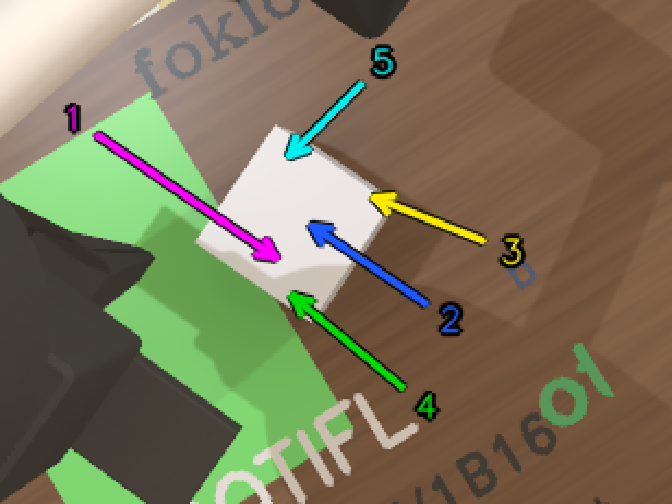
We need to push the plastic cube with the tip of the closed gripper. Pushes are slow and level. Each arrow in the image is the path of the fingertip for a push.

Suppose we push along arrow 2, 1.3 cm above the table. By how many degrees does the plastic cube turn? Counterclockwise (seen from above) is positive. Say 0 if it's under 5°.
0
